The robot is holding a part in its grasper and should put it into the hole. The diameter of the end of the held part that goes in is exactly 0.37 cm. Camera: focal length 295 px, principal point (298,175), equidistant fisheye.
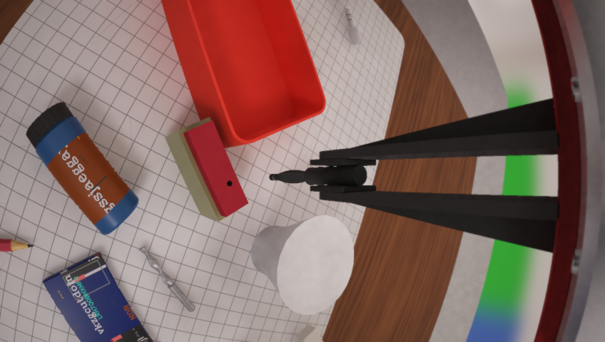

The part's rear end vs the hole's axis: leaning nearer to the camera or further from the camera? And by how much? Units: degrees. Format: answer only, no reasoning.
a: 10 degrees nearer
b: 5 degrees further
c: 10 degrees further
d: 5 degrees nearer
d
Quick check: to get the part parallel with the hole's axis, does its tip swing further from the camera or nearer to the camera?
Nearer
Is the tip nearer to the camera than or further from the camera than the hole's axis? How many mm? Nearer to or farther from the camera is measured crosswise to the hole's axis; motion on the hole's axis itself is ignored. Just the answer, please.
Further, 0.5 mm
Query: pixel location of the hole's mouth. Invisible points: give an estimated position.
(229,183)
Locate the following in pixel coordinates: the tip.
(271,177)
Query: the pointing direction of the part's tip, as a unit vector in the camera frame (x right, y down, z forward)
[-0.56, 0.02, 0.83]
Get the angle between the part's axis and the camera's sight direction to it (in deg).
29 degrees
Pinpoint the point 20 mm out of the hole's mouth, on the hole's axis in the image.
(242,184)
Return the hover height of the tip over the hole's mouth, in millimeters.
53.4 mm
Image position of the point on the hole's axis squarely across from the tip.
(270,185)
